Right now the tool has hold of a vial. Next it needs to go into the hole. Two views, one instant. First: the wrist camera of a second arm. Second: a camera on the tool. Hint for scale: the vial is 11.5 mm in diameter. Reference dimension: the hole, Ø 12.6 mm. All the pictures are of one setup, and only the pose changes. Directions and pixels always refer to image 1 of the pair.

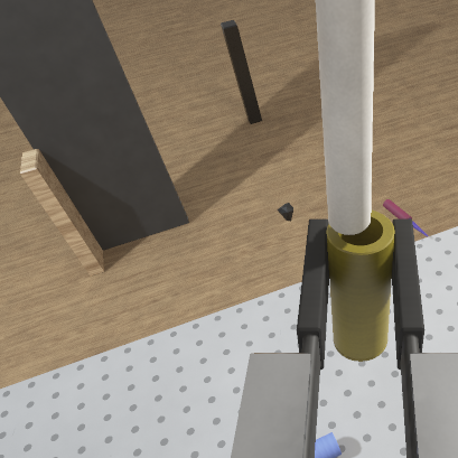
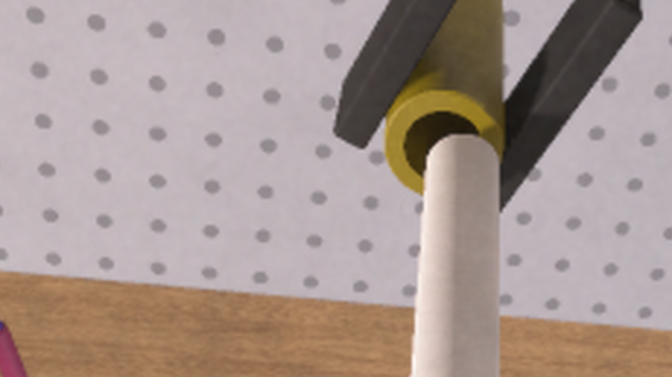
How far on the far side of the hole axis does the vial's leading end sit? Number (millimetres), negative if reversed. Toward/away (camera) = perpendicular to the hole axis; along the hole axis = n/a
-1
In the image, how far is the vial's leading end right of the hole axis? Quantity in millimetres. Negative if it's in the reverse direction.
-3
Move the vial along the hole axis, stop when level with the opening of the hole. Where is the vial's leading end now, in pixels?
x=349, y=232

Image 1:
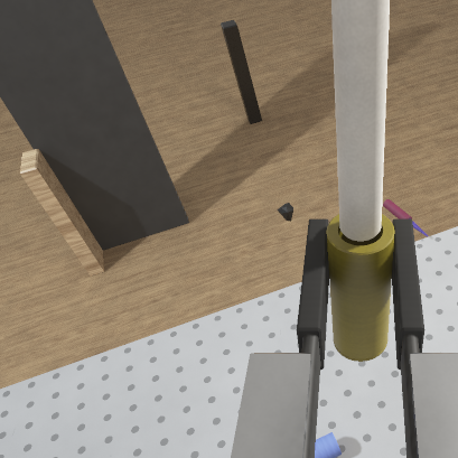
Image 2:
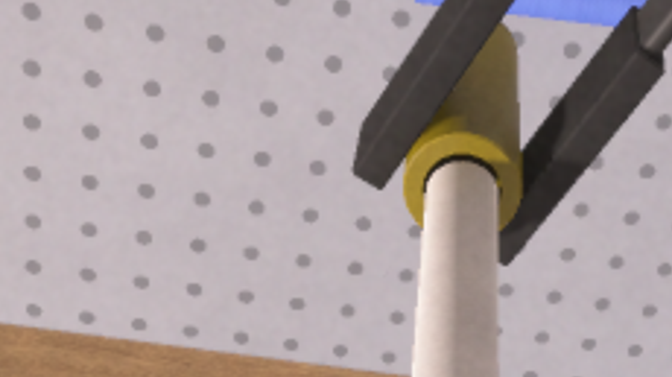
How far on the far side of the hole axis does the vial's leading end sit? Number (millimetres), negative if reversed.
0
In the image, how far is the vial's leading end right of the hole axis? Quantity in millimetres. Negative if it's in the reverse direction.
0
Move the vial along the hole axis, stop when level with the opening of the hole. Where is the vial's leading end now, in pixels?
x=360, y=229

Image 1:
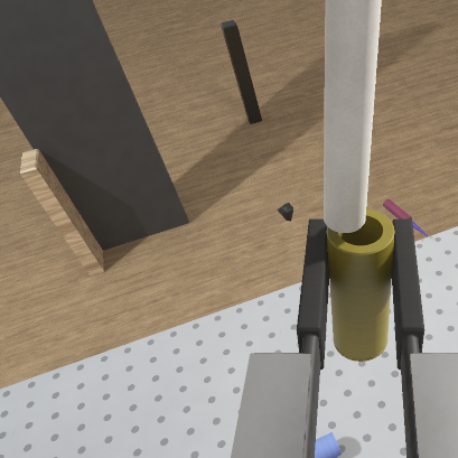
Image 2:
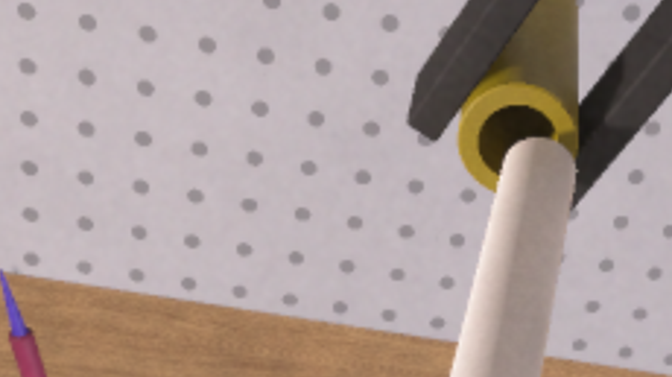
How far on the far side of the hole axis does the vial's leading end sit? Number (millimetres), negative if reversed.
0
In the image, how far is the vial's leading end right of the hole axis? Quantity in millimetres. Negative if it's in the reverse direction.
-4
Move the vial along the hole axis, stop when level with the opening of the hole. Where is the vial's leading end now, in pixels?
x=344, y=229

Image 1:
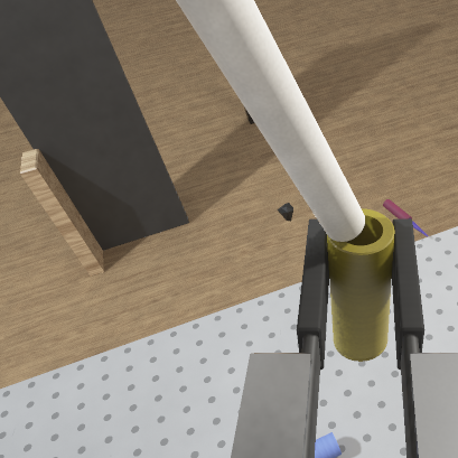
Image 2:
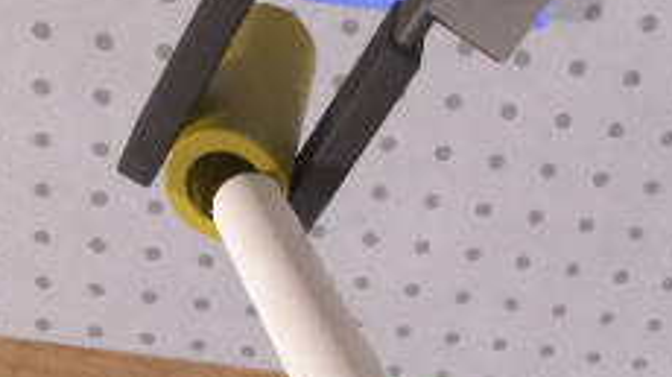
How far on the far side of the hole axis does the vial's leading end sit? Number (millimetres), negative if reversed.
0
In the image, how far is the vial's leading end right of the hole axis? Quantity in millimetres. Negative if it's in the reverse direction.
-4
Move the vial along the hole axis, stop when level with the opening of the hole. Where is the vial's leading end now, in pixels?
x=346, y=231
